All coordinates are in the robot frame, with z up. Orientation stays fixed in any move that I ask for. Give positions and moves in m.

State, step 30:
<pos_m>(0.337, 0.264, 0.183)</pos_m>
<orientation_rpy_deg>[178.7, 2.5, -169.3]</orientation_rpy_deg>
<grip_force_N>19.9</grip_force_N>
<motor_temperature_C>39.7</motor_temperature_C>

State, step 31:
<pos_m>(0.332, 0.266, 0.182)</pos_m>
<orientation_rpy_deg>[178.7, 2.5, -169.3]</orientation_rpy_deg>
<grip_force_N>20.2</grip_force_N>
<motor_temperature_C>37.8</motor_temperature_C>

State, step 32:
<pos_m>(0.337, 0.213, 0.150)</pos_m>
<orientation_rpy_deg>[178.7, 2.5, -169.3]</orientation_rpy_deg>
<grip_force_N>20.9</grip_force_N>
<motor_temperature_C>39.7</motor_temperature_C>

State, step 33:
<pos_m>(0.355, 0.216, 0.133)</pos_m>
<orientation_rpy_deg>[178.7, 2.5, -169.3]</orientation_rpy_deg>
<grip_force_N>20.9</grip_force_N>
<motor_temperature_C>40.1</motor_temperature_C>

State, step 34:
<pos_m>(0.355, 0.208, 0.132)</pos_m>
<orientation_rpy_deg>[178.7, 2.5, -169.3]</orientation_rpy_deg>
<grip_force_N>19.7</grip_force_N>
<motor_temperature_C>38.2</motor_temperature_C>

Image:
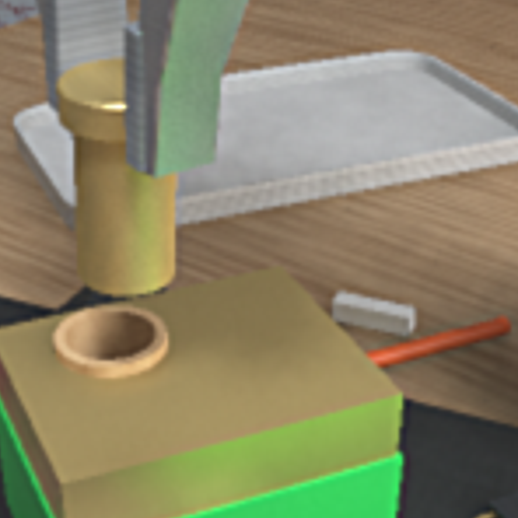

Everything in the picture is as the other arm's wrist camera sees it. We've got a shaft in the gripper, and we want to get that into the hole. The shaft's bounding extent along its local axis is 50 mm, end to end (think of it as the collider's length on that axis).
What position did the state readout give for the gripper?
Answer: (0.355, 0.208, 0.132)
